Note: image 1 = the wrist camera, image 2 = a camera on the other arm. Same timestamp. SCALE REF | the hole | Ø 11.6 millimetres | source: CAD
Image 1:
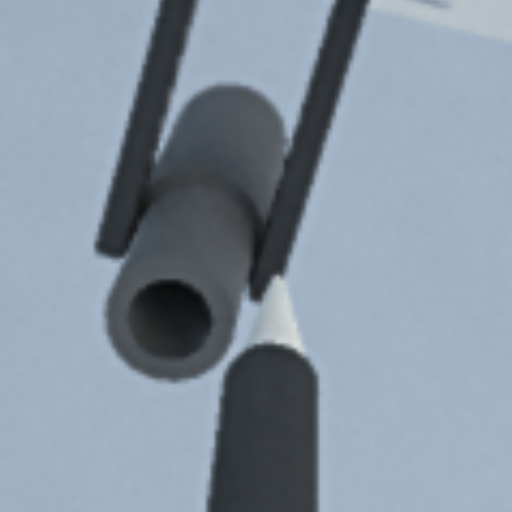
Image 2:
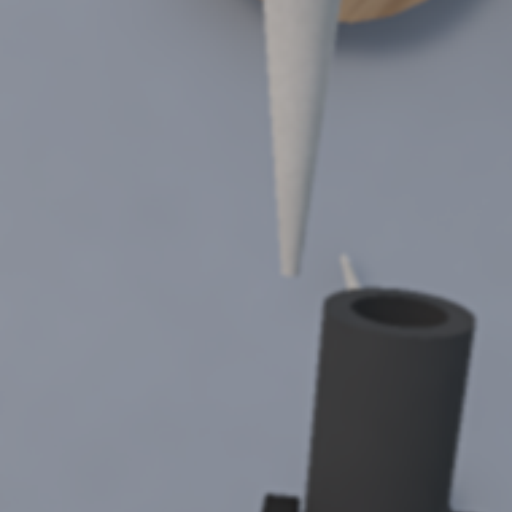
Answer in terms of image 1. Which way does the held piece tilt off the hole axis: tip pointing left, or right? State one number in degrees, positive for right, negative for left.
-2.2
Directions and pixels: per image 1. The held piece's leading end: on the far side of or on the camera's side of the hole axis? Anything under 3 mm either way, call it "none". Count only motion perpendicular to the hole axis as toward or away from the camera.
camera's side
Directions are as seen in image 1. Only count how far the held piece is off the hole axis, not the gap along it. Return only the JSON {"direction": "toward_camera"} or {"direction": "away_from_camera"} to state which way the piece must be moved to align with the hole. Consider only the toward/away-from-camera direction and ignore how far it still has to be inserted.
{"direction": "away_from_camera"}
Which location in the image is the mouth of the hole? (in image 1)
(170,319)
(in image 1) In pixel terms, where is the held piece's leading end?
(277,283)
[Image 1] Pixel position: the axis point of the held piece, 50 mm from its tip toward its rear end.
(268,430)
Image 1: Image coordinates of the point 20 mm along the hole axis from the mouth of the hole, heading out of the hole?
(153,368)
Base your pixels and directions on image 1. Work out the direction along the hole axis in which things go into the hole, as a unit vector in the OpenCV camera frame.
[0.02, -0.41, 0.91]
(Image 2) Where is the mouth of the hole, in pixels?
(400,311)
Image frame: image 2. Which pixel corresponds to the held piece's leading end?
(290,274)
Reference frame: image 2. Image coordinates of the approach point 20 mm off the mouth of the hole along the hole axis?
(420,138)
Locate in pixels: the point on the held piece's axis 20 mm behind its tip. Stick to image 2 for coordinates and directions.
(298,77)
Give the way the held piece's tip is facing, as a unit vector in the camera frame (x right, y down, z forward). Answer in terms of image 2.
[-0.09, 0.92, 0.38]
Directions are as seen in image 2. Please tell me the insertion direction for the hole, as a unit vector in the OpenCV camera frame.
[-0.12, 0.91, 0.39]
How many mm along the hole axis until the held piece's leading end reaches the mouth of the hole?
6.3 mm
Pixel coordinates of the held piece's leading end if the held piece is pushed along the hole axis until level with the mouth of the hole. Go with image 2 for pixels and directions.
(286,330)
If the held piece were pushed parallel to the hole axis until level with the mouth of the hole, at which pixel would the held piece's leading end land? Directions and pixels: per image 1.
(280,269)
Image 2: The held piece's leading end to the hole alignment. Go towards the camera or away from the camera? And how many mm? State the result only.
away, 11.3 mm
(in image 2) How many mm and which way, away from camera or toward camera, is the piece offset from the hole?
11.3 mm toward the camera.
